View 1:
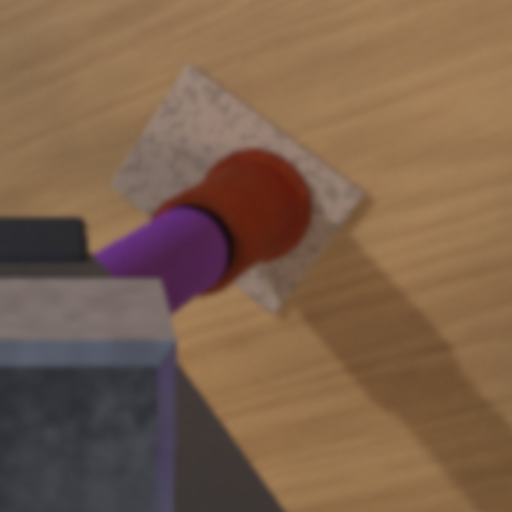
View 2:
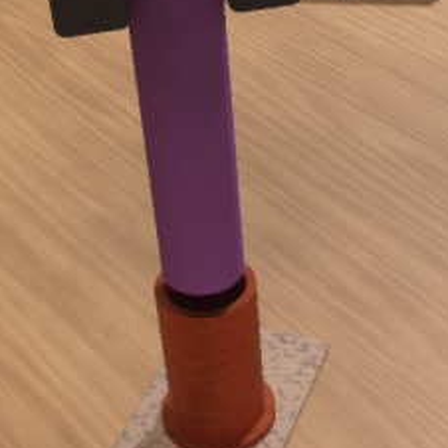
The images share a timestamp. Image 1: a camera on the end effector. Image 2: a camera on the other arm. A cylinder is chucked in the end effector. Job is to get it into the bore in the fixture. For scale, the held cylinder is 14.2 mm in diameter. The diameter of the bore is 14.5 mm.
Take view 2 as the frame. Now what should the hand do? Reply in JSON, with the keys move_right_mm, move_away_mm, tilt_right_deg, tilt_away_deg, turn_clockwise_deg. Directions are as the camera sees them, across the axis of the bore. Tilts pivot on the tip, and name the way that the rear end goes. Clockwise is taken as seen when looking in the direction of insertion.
{"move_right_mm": 0.0, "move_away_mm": 0.0, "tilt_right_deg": 0, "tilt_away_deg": 0, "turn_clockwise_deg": 0}
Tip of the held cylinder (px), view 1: [186, 250]
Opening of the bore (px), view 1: [194, 245]
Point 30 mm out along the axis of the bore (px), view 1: [119, 294]
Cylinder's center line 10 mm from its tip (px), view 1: [162, 265]
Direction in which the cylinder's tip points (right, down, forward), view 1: [0.46, -0.18, 0.87]
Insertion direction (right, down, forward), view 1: [0.46, -0.18, 0.87]
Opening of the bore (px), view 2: [205, 284]
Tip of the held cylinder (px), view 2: [203, 268]
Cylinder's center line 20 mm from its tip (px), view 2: [193, 171]
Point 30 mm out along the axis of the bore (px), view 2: [189, 137]
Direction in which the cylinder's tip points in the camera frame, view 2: [0.05, 0.78, 0.63]
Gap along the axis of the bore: 3.6 mm
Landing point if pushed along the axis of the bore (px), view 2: [205, 284]
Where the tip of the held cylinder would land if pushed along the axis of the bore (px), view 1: [194, 245]
